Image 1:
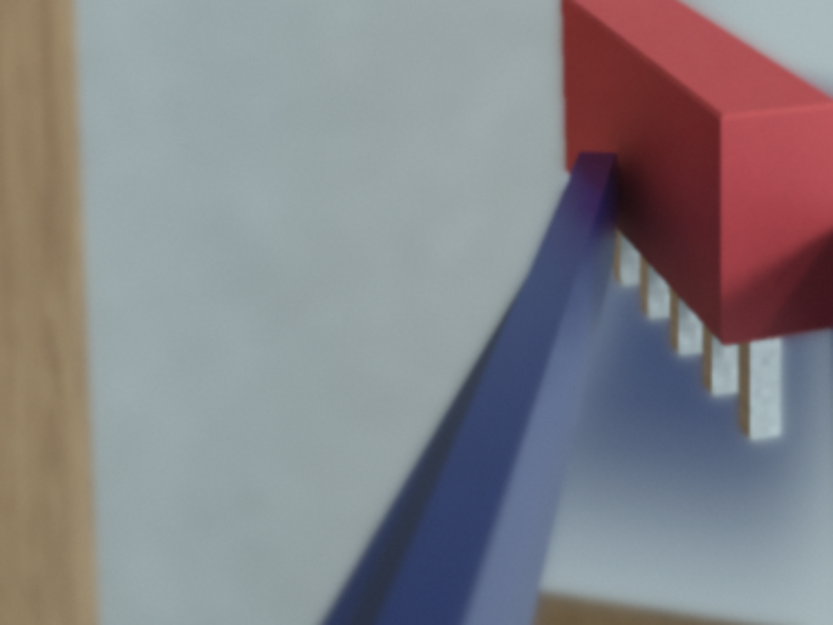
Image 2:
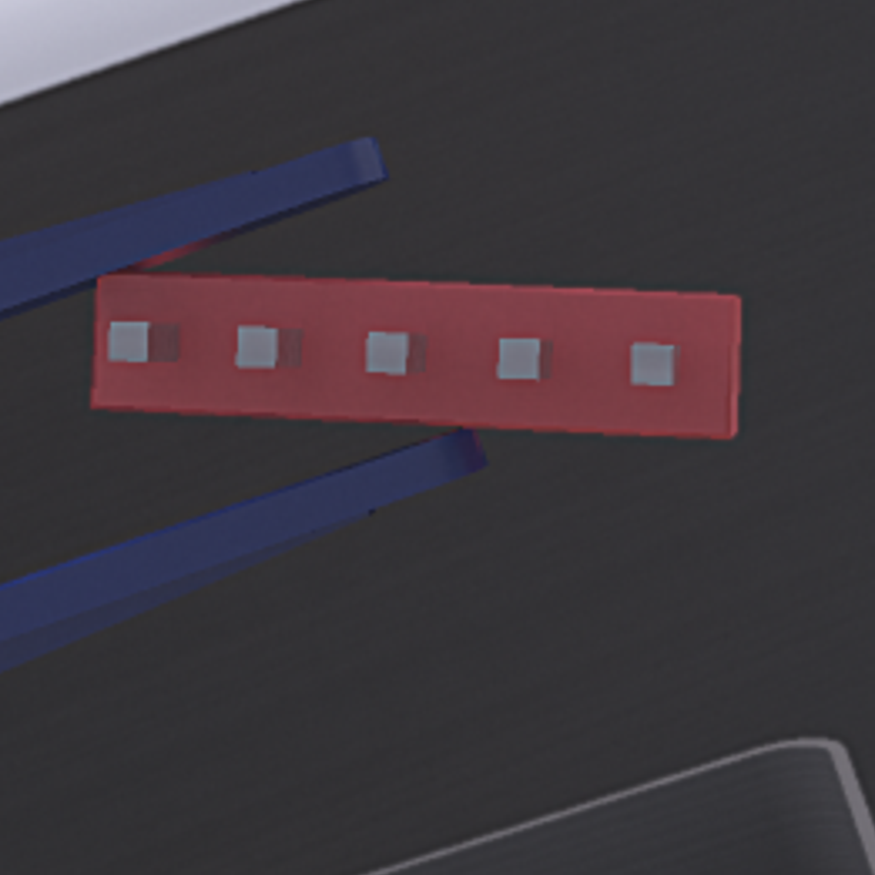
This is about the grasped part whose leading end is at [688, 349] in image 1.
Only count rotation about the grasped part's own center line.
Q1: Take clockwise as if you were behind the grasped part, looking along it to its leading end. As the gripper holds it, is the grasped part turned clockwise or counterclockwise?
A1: Counterclockwise
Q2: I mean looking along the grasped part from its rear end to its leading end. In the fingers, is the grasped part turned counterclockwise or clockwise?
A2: Counterclockwise
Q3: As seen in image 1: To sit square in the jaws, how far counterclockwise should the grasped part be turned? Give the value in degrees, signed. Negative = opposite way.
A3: -21
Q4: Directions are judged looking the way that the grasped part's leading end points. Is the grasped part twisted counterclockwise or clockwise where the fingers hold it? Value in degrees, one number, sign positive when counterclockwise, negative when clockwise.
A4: +21
